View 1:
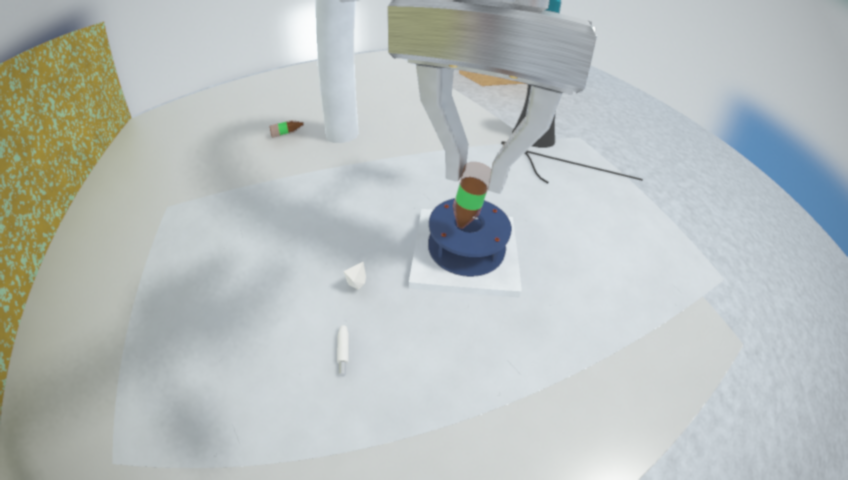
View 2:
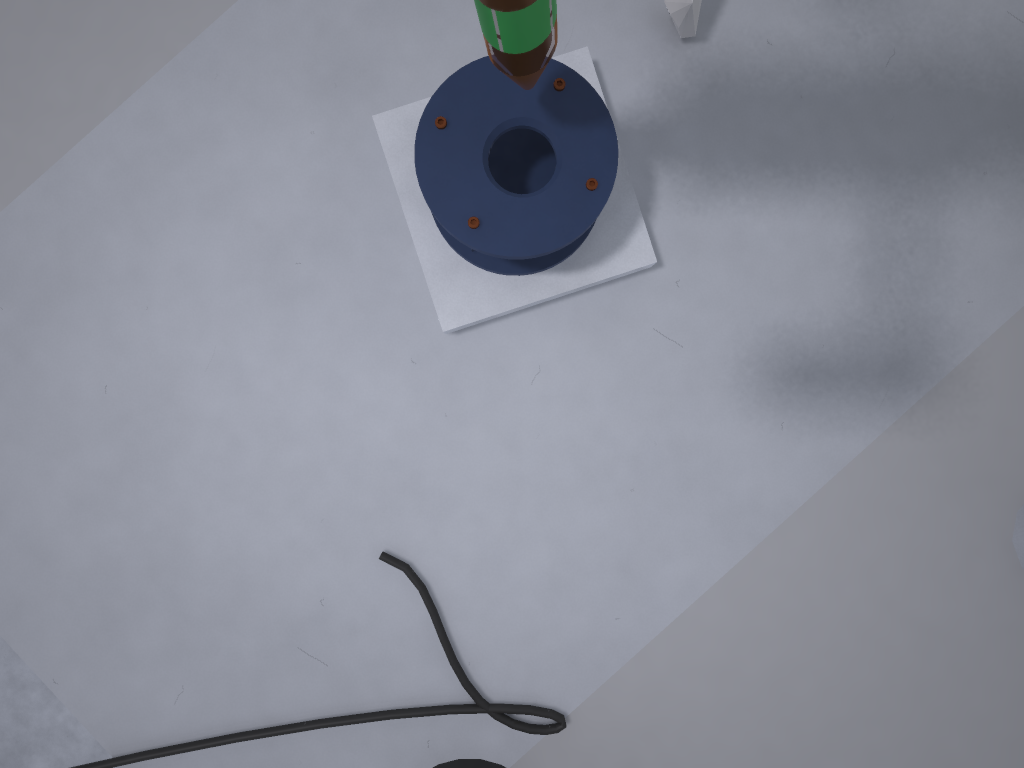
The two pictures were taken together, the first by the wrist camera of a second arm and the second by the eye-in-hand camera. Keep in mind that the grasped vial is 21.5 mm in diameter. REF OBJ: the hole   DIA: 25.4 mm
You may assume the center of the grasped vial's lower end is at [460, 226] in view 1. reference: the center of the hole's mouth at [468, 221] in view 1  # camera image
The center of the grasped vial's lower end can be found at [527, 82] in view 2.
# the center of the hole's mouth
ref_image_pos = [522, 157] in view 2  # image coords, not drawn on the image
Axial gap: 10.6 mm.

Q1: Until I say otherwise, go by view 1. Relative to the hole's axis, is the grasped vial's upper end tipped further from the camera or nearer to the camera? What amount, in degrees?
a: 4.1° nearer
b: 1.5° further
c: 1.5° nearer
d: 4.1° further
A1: c

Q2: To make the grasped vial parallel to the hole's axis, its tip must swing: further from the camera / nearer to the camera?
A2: Nearer

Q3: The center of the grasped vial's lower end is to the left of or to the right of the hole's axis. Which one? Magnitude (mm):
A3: Left, 6 mm

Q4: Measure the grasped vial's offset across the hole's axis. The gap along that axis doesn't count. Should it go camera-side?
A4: No.

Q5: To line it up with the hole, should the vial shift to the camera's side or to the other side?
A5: the other side
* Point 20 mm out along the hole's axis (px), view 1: [471, 203]
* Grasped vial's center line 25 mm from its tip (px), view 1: [468, 203]
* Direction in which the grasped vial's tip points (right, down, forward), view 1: [-0.16, 0.67, 0.73]
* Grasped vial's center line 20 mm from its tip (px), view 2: [521, 38]
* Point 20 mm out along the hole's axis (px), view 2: [524, 126]
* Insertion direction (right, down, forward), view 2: [-0.01, -0.01, 1.00]
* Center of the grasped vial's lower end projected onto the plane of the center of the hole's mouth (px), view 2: [526, 101]
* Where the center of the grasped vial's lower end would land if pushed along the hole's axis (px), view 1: [459, 235]

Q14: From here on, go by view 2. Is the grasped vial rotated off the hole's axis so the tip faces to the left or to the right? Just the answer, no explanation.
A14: Right
